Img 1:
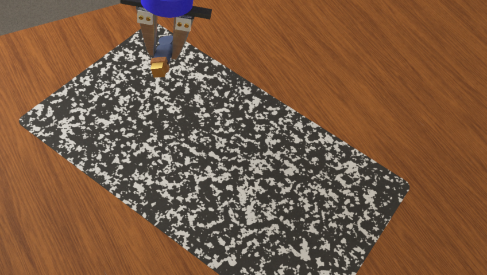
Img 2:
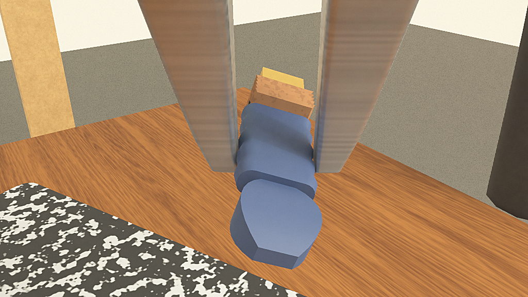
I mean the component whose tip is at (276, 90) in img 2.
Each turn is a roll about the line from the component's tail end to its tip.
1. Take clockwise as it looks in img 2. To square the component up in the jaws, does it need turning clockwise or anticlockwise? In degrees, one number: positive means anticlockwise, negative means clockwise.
18

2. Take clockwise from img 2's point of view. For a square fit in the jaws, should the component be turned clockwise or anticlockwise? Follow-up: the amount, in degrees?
18° anticlockwise

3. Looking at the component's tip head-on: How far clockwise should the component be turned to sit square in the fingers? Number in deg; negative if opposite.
18

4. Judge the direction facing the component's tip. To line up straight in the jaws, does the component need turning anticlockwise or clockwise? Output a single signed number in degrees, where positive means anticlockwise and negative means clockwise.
-18
